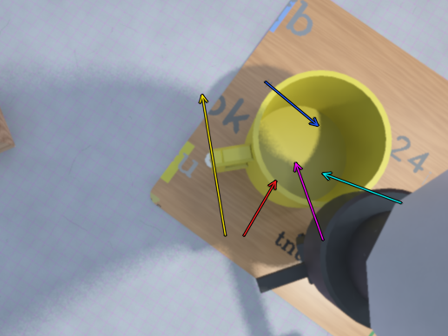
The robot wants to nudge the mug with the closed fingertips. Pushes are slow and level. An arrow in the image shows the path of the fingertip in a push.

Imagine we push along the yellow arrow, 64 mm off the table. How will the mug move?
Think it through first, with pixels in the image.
The push goes from [225, 235] to [202, 95].
In the image, it goes mostly up.
The center of mass is at [297, 150]. Projected to the push's height, it's at [306, 144].
The push's line passes left of the center of mass.
Pushing up, left of the center of mass, turns it clockwise.
Answer: It slides, and turns clockwise by about 40° (seen from above).
